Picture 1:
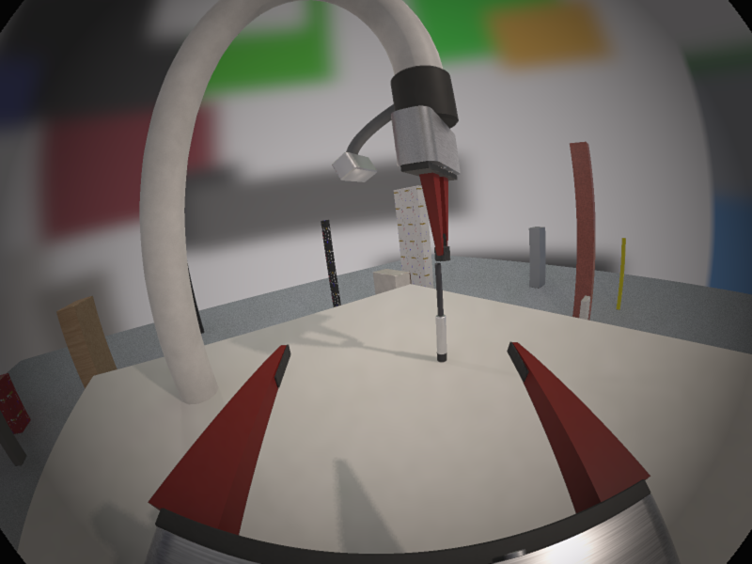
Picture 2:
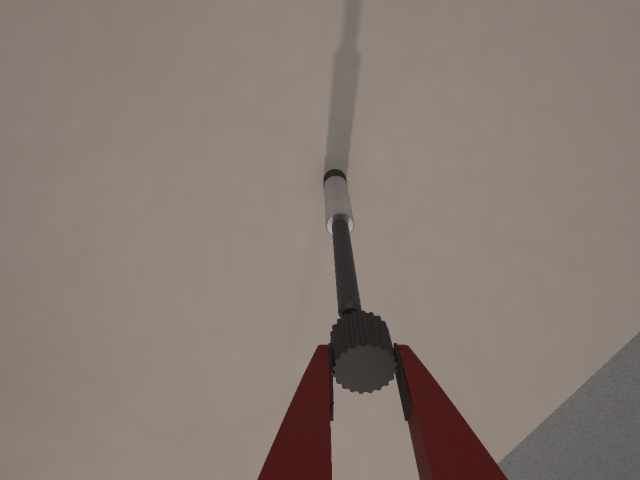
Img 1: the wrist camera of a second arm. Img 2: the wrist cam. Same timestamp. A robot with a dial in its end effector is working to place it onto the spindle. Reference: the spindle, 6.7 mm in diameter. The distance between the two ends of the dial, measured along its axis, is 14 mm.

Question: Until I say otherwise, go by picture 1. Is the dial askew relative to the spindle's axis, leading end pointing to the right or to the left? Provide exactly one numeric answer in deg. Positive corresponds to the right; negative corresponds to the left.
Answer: 0
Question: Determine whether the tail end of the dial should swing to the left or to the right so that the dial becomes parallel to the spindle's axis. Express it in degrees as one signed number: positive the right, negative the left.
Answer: 0
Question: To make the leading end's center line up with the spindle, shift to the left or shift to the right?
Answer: left
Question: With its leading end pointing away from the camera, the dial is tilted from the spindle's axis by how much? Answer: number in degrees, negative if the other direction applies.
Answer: -1
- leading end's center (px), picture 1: (442, 260)
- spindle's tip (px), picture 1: (437, 262)
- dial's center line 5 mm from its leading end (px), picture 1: (442, 255)
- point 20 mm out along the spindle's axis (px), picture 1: (436, 244)
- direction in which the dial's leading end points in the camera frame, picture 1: [0.11, 0.97, 0.22]
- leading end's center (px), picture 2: (359, 334)
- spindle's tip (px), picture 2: (350, 314)
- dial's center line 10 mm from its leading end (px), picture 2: (363, 359)
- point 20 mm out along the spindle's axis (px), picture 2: (356, 364)
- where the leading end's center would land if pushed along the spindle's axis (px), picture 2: (358, 328)
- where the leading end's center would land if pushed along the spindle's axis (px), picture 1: (442, 262)
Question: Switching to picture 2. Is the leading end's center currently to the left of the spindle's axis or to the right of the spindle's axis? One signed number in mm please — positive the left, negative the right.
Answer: -2
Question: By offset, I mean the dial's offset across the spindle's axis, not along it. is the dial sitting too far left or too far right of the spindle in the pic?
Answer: too far right
